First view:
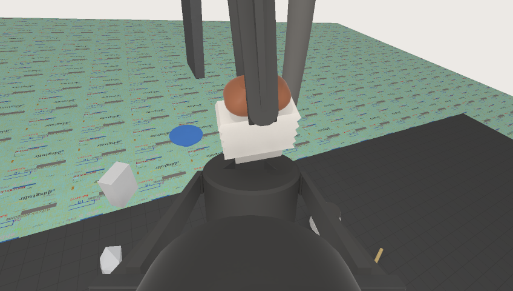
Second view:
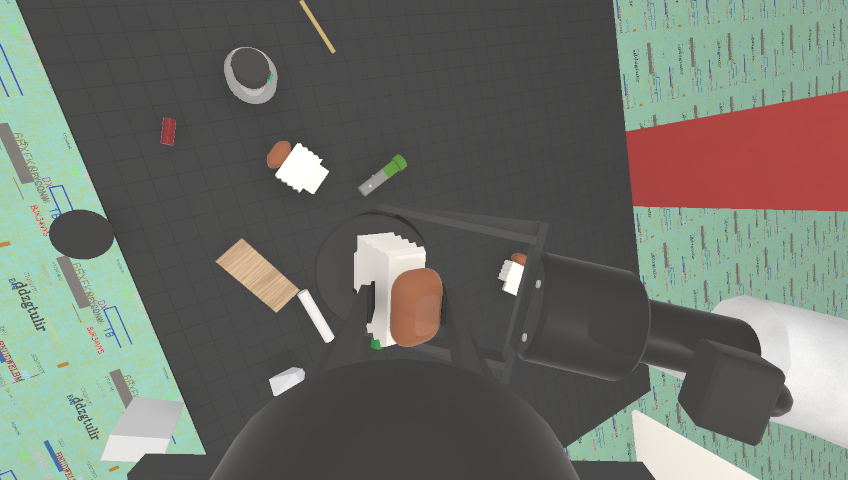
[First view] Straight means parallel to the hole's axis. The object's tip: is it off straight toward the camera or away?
Away, by 32.0°.
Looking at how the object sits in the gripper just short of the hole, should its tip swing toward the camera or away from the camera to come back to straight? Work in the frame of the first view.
Its tip should swing 32.0° toward the camera.
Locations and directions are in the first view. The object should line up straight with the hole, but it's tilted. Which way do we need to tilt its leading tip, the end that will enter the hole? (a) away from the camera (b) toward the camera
b
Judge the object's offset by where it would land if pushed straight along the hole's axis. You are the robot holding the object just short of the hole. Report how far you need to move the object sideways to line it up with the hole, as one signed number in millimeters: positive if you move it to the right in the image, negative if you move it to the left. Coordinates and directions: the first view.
-5.7 mm
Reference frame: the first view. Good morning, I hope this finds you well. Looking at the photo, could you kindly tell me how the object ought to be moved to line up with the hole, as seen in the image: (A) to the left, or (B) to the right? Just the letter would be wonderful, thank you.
A
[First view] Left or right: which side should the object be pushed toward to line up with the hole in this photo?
left
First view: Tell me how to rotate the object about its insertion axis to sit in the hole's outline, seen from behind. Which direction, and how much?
Clockwise, 11.2 degrees
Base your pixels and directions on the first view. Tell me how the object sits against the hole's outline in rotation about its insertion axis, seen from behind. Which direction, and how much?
Counterclockwise, 11.2 degrees
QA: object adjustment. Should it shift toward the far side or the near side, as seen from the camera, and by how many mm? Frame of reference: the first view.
Near side, 3.1 mm
